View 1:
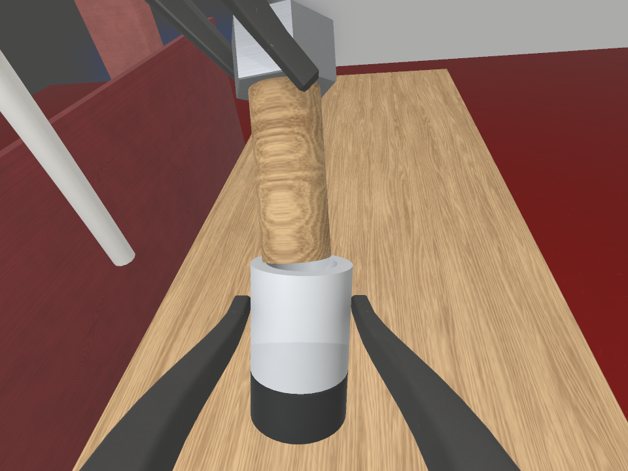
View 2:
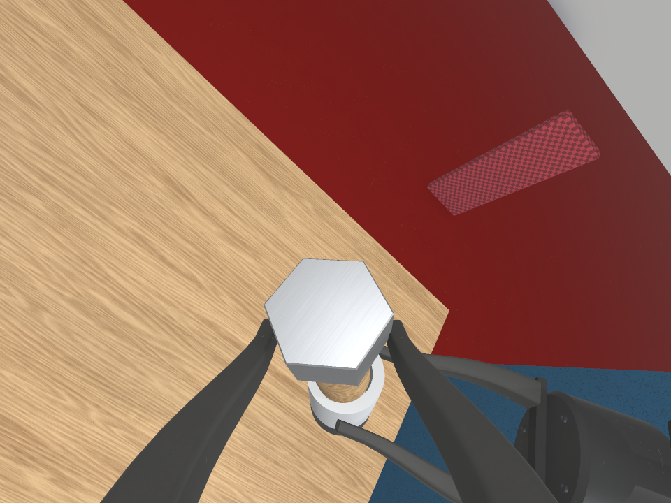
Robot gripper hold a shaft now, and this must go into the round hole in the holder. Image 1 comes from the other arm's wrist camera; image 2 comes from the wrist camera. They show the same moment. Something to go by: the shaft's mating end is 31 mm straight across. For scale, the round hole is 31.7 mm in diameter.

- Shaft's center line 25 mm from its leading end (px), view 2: (340, 363)
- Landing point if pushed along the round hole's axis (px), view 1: (296, 261)
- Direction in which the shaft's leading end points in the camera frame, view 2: [0.08, 0.52, 0.85]

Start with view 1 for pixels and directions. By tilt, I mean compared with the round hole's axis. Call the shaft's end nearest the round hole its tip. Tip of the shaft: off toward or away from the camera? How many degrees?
Toward, 4°
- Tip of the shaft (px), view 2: (342, 374)
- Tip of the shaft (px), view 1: (296, 257)
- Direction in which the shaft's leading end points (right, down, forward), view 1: [0.07, 0.99, 0.09]
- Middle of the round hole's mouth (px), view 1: (301, 262)
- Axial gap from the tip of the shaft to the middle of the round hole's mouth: 2 mm
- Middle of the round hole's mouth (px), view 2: (345, 372)
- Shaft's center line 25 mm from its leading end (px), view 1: (292, 201)

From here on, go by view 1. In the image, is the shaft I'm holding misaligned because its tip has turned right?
Yes

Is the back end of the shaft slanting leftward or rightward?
It slants leftward.
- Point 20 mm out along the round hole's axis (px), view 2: (347, 360)
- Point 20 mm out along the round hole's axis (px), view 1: (302, 217)
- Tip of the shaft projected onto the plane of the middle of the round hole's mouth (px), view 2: (342, 375)

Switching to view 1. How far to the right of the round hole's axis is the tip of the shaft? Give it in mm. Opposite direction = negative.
-2
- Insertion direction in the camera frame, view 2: [-0.01, 0.58, 0.82]

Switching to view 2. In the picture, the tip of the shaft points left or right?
right

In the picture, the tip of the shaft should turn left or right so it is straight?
left
